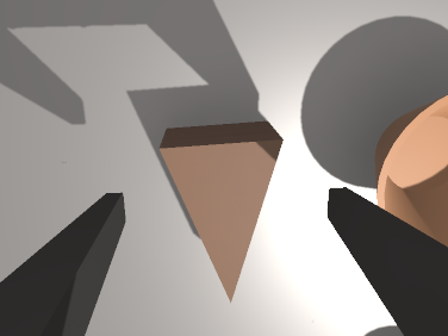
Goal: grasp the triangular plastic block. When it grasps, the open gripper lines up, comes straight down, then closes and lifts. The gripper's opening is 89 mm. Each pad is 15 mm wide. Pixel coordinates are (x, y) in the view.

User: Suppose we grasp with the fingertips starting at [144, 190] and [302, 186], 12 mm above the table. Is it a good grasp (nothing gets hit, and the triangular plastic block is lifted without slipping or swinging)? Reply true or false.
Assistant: true
